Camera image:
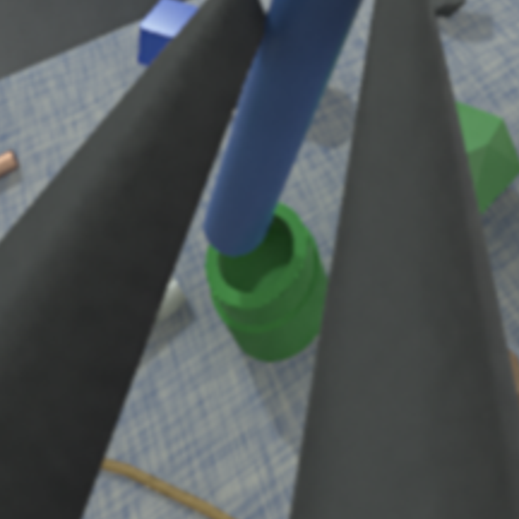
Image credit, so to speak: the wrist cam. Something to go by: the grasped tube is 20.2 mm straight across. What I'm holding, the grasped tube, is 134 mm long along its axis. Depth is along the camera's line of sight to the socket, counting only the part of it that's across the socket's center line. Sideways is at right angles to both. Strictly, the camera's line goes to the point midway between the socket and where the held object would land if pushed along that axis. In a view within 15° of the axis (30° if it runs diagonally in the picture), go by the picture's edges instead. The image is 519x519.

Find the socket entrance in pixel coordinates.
(256, 250)

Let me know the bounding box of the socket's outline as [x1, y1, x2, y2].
[217, 211, 294, 292]

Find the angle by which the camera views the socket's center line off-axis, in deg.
26

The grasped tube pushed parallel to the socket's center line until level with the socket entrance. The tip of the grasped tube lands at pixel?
(244, 240)

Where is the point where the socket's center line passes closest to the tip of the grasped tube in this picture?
(248, 232)

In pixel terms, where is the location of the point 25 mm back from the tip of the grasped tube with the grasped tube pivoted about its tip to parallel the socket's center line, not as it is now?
(217, 184)

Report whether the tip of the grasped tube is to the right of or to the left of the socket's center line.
Left

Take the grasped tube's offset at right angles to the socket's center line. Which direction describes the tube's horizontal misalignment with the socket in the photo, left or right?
Left

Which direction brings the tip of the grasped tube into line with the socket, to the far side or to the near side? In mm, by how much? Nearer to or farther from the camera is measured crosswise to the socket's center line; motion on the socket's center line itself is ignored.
5 mm to the near side

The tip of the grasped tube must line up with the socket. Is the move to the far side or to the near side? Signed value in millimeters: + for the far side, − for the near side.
-5

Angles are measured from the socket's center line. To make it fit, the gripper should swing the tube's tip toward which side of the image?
Right
